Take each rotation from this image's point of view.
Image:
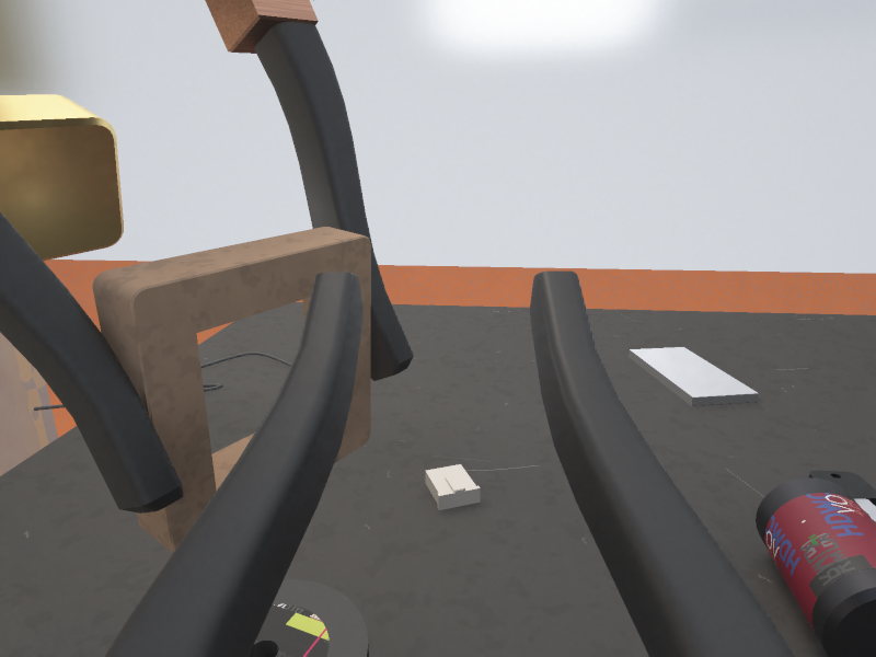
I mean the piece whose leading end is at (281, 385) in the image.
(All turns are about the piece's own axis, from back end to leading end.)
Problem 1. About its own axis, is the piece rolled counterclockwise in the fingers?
no
